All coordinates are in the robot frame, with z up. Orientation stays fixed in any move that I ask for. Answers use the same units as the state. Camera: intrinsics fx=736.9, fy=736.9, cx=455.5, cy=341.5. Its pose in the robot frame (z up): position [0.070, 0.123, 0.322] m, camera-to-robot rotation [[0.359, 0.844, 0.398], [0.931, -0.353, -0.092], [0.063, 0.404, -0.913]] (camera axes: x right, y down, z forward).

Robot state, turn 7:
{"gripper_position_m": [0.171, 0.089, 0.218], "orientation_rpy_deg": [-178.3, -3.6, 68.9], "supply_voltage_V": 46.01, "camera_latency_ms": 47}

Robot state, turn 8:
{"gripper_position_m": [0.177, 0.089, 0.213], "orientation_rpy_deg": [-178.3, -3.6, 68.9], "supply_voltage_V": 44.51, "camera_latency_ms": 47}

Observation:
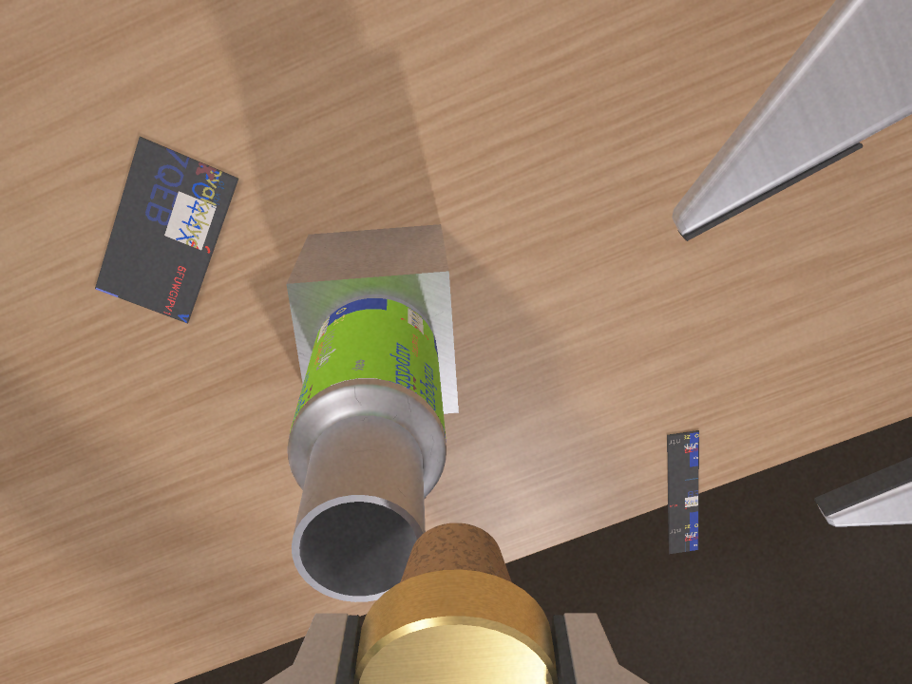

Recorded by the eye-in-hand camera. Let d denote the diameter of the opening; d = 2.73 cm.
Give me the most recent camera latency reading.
47 ms
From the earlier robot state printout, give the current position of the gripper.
[0.177, 0.089, 0.213]
